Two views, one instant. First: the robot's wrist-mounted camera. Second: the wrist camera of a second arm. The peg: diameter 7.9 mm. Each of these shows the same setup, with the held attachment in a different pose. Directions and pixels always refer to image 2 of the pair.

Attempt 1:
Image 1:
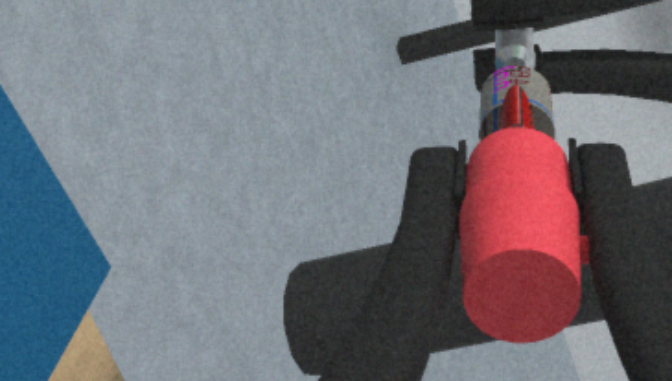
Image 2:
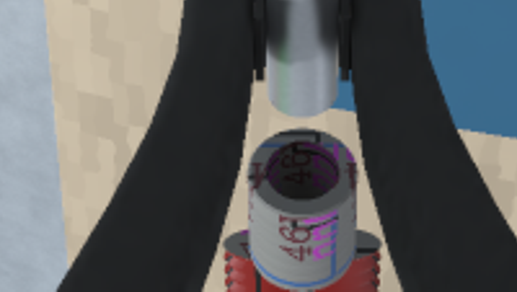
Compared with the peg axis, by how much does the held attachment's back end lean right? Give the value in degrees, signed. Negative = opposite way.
0

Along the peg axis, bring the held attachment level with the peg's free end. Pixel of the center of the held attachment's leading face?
[302, 101]

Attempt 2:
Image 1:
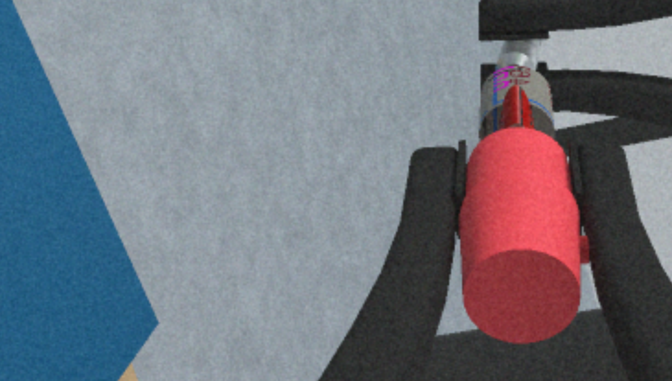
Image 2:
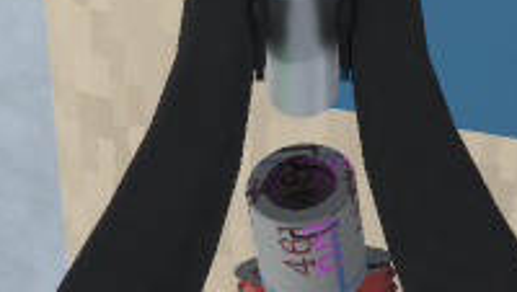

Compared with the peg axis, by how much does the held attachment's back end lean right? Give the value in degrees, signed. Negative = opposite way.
+7

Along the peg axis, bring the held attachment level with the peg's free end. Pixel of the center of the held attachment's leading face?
[300, 111]

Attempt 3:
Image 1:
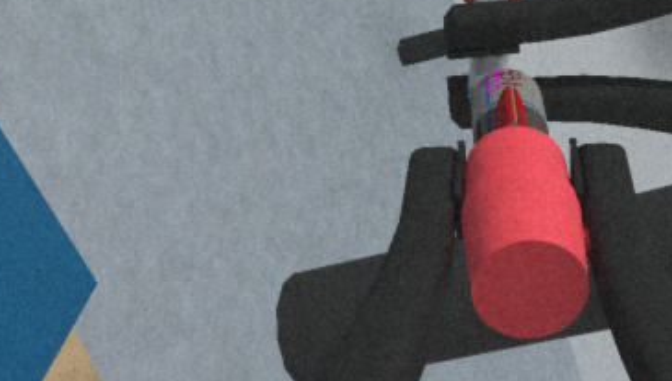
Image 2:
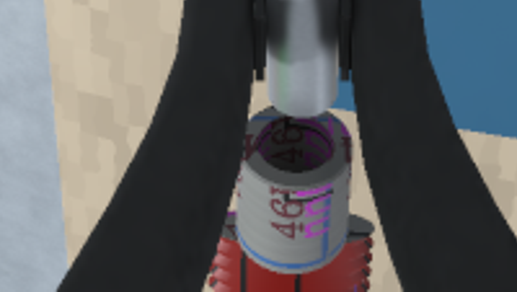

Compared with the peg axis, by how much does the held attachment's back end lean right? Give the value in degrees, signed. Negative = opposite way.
-2

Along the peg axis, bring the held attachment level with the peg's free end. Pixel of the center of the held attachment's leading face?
[295, 125]

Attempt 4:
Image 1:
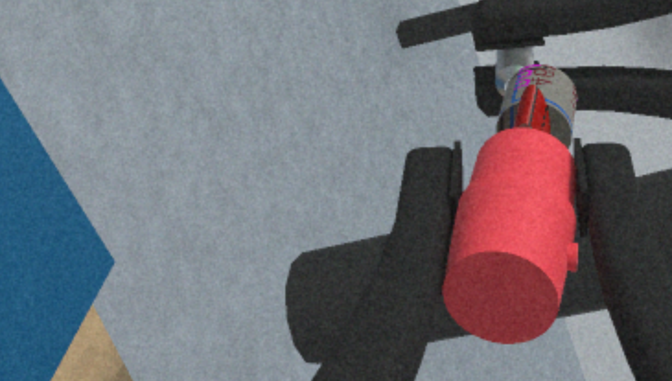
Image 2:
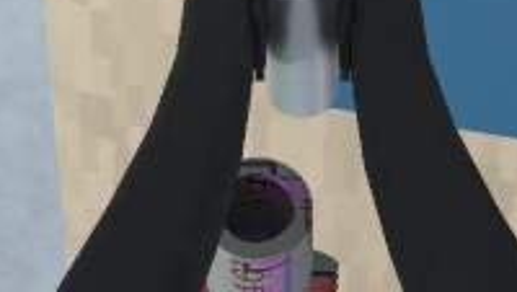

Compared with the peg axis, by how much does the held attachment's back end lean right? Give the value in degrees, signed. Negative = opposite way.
0

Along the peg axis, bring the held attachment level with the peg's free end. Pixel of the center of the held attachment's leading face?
[254, 134]

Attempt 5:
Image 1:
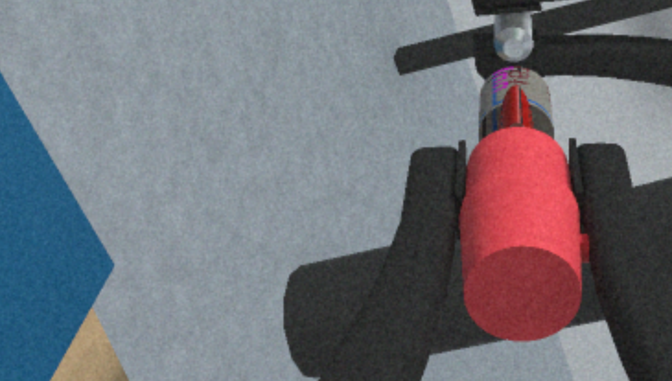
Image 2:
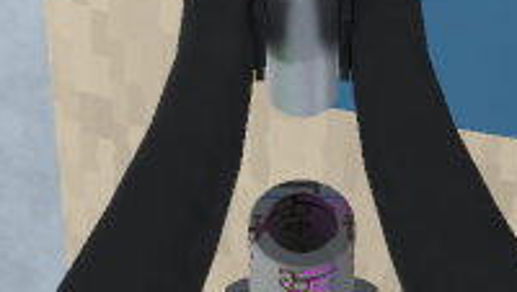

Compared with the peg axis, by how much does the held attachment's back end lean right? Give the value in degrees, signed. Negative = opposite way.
0

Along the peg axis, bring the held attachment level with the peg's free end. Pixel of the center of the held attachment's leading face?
[301, 100]
